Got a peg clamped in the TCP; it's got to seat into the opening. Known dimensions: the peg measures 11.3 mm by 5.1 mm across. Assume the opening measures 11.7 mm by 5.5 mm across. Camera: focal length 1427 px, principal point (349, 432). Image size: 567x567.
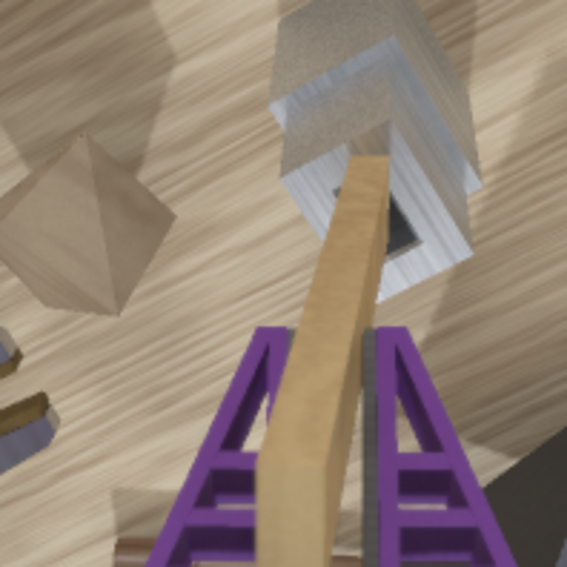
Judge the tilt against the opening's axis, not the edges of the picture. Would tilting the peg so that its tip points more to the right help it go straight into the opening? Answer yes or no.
no

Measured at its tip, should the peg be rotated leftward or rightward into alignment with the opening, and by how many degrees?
Leftward, 4°

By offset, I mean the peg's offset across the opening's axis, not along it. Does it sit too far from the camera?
No.

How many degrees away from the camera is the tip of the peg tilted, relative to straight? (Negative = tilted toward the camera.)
11°

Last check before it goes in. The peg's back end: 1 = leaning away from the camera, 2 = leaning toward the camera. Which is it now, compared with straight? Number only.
2

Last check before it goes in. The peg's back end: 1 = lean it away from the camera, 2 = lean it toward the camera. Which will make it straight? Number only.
1

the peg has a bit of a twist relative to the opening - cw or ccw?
cw

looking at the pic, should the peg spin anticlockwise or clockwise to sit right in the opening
anticlockwise

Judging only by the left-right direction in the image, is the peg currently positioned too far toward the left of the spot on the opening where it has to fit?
Yes

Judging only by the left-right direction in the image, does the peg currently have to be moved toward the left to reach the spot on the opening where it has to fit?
No
